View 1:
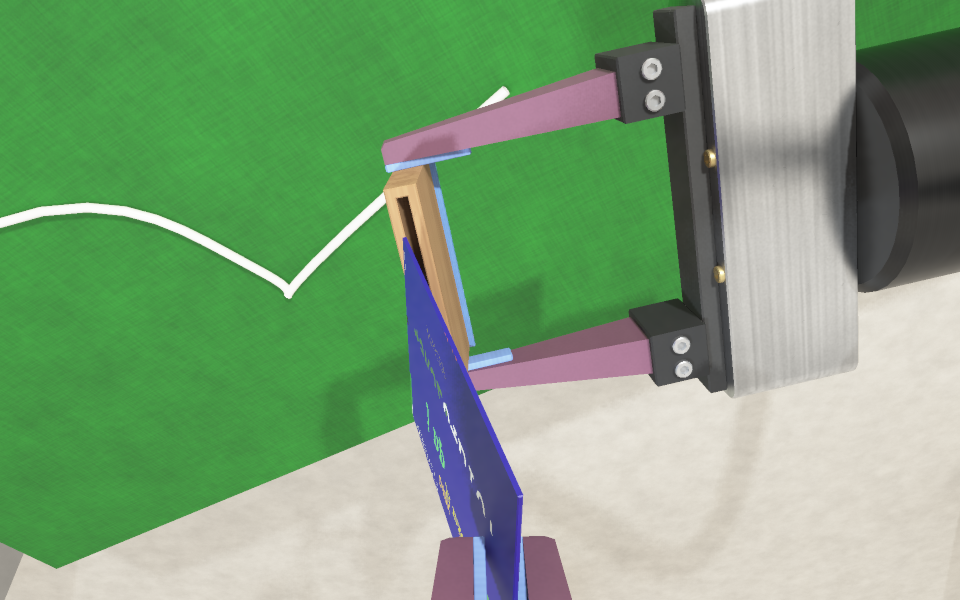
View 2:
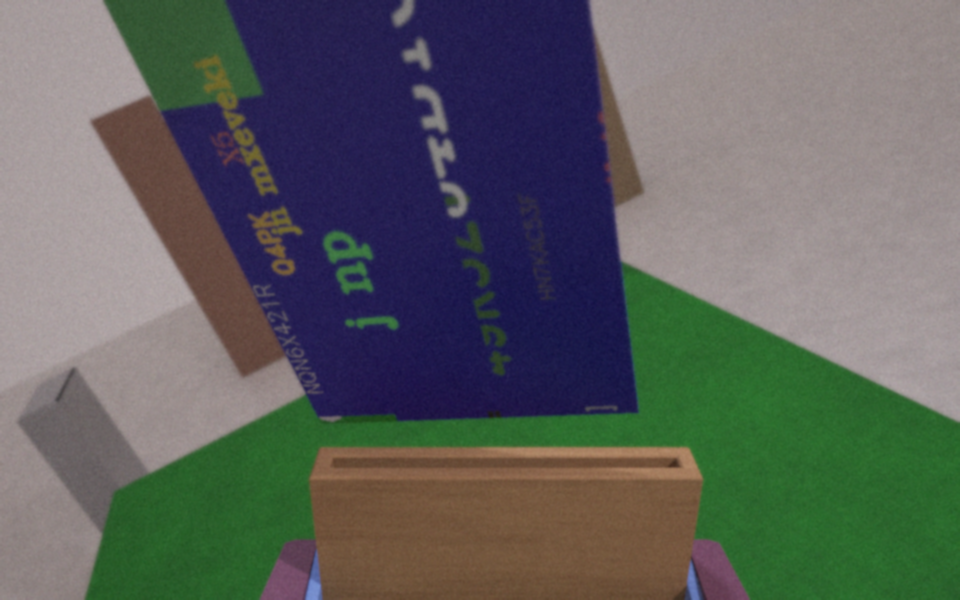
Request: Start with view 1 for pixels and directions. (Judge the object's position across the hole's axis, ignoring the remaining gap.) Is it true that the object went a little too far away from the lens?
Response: Yes

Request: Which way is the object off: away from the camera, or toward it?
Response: away

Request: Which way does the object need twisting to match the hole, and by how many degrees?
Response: Counterclockwise, 10°

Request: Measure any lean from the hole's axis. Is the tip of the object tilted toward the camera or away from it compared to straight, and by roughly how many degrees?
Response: Toward the camera, 6°

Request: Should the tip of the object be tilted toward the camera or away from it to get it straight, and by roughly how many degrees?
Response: Away from the camera, 6°

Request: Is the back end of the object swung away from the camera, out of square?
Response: Yes

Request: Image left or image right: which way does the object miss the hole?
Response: Image left

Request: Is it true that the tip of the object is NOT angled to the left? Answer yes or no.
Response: no

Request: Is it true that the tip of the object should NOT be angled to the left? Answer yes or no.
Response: yes
